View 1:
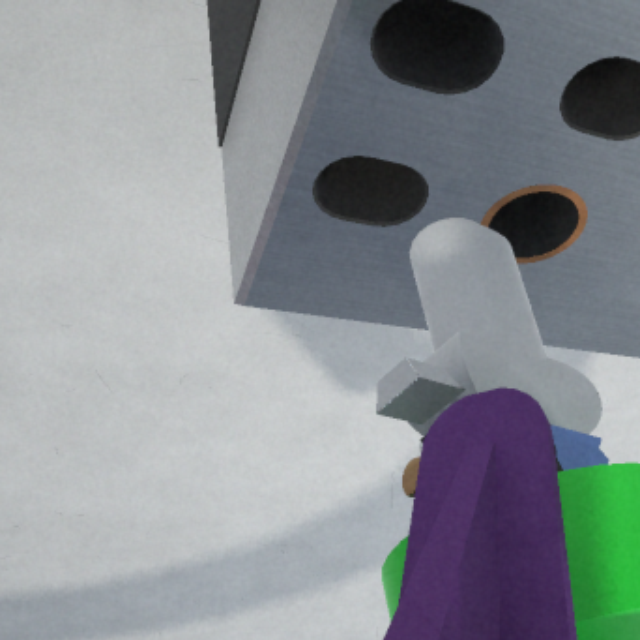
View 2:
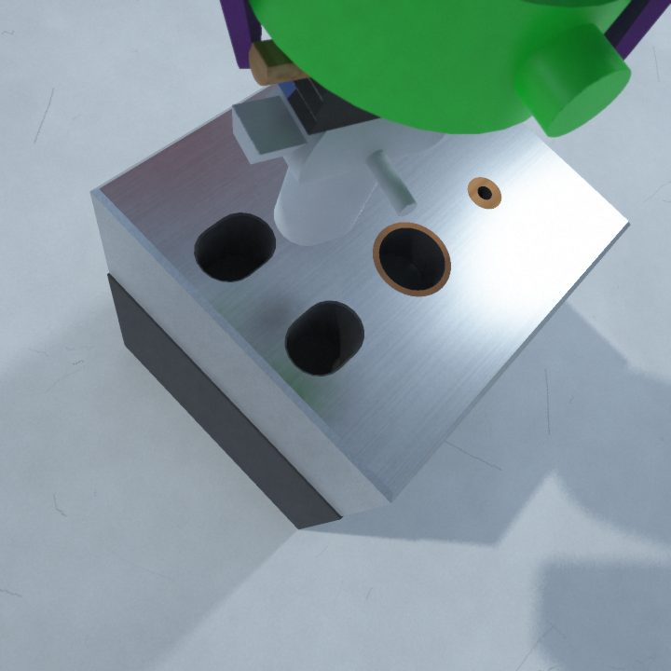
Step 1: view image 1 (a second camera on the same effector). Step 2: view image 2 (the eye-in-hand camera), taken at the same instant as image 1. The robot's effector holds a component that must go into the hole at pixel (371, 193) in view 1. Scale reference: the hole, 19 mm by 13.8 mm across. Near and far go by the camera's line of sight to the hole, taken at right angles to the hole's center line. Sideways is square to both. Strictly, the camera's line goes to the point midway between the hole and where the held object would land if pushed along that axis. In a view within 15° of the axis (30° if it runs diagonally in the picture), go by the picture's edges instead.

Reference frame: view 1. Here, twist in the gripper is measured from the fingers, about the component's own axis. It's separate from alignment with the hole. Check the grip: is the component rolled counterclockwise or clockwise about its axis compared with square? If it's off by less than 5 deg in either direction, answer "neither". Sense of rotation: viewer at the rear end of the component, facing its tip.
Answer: Counterclockwise
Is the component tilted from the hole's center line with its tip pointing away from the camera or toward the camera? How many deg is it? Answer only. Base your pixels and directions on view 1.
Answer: Toward, 2 deg
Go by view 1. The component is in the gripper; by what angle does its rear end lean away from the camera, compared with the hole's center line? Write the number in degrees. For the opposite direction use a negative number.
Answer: 2
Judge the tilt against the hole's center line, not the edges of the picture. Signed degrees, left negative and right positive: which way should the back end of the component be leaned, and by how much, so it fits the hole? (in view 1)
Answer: -3°
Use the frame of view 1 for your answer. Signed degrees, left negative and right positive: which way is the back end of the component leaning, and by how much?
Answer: +3°
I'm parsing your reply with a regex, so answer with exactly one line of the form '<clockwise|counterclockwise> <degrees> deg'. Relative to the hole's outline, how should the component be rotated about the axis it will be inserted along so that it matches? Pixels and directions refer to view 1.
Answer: counterclockwise 17 deg
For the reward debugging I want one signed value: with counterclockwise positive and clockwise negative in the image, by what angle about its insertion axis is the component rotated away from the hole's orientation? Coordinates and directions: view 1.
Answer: -17°
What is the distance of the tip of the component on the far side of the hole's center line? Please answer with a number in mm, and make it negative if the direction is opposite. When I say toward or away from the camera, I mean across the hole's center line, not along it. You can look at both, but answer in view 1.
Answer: -12
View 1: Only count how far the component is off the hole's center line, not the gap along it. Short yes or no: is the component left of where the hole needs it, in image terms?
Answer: No
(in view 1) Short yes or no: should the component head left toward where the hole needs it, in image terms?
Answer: Yes
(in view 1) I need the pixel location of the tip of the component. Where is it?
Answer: (460, 249)
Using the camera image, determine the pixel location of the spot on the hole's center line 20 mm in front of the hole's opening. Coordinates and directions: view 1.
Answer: (388, 285)
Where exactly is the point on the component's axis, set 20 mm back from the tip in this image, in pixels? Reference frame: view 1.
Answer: (493, 363)
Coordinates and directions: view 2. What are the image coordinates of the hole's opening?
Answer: (325, 337)
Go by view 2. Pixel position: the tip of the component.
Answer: (314, 217)
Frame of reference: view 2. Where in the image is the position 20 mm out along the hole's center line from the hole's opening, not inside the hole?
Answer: (349, 301)
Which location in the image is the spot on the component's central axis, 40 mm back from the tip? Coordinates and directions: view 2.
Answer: (391, 45)
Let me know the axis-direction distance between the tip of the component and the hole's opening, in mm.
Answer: 25 mm
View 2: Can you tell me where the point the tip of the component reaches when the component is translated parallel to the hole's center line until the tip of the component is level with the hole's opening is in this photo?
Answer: (290, 275)
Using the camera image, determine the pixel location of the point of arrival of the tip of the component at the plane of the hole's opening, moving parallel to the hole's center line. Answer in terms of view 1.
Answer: (432, 126)
